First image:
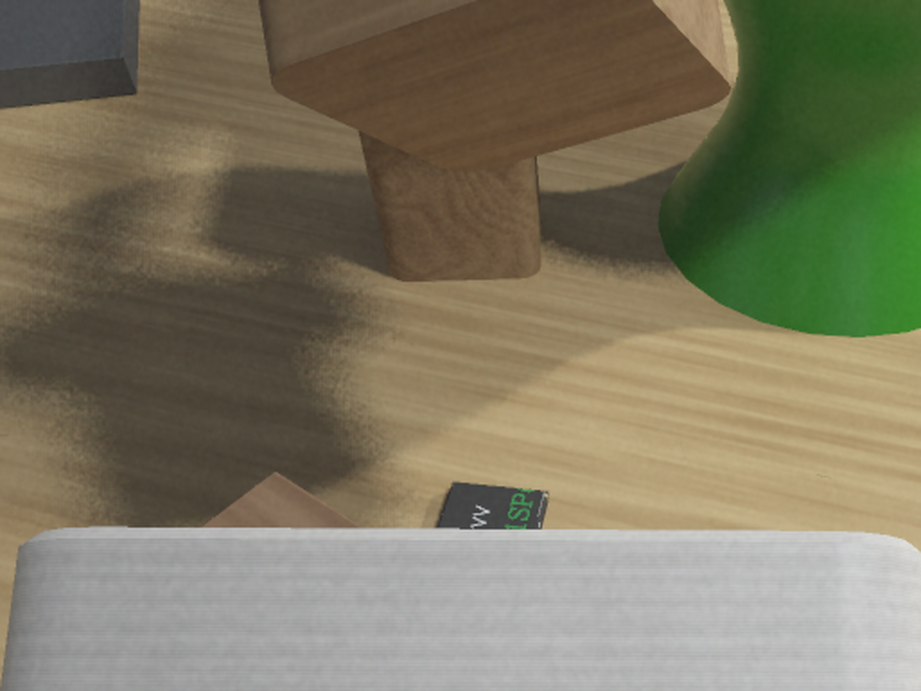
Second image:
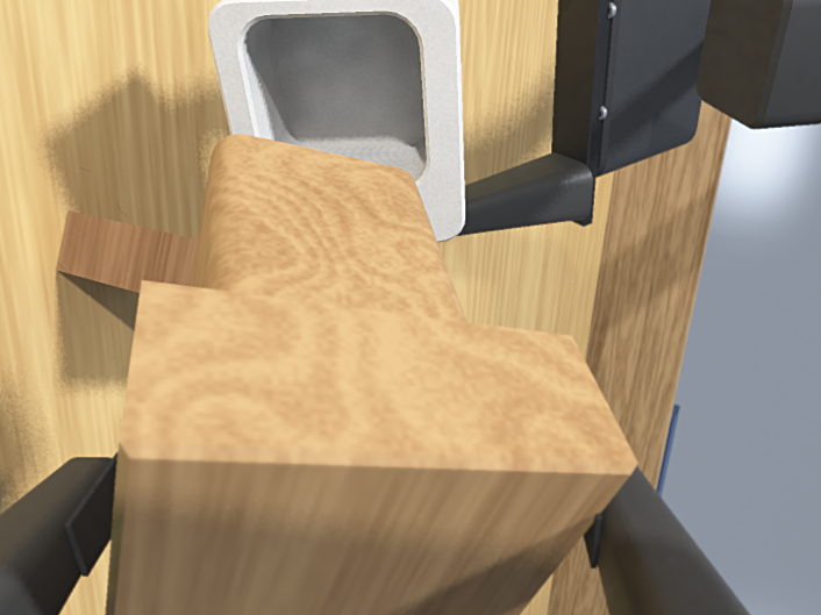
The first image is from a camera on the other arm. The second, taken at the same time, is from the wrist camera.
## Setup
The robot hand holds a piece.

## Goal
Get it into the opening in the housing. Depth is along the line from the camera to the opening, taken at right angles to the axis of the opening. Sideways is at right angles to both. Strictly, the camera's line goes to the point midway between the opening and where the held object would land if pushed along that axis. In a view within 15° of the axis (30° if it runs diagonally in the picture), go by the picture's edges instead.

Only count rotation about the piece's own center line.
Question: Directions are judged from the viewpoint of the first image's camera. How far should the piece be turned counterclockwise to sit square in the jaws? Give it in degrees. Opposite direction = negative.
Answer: -20.8

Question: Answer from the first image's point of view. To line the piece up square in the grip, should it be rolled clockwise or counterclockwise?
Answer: Clockwise
